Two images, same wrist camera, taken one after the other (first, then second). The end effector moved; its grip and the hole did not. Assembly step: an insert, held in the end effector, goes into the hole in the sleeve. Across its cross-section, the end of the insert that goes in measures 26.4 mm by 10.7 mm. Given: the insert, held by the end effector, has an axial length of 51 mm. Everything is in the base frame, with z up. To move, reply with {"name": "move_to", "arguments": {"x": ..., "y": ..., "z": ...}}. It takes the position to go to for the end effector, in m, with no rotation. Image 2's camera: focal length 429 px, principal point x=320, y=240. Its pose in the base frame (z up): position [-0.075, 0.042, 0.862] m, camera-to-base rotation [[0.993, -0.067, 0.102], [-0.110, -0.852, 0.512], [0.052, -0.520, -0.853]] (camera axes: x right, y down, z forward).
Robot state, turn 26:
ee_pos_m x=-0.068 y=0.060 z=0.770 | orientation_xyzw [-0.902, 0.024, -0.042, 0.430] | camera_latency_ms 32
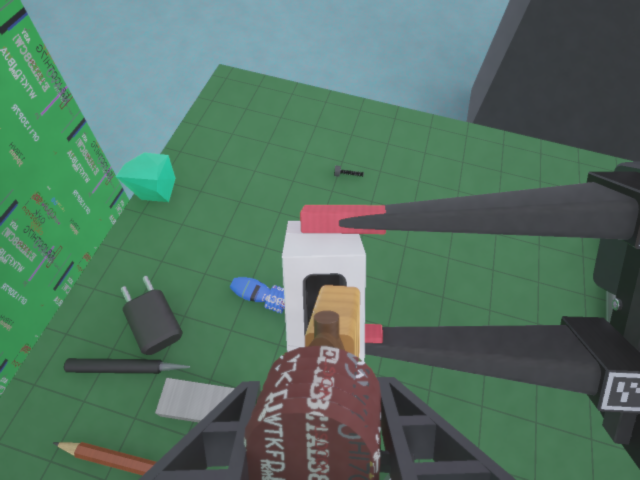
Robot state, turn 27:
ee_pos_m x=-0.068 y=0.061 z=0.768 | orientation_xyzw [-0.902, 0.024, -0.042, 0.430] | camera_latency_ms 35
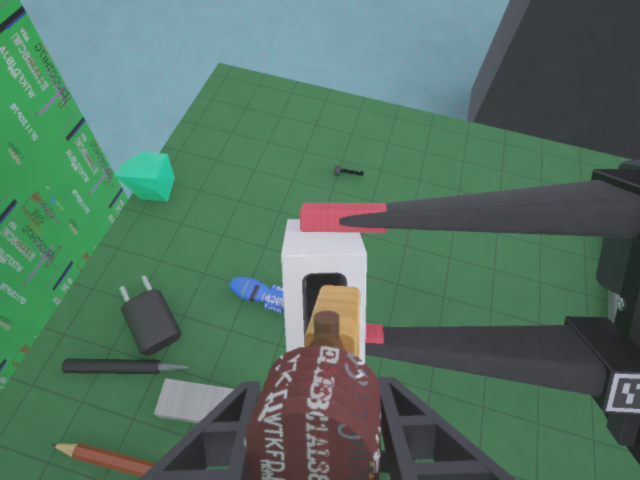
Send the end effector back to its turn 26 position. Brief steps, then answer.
Now at x=-0.068 y=0.061 z=0.768
Move by x=0.000 y=-0.001 z=0.002
x: -0.068 + 0.000 = -0.068
y: 0.061 - 0.001 = 0.060
z: 0.768 + 0.002 = 0.770
Final answer: {"name": "move_to", "arguments": {"x": -0.068, "y": 0.060, "z": 0.770}}
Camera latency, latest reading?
35 ms
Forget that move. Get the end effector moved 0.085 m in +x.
{"name": "move_to", "arguments": {"x": 0.017, "y": 0.061, "z": 0.768}}
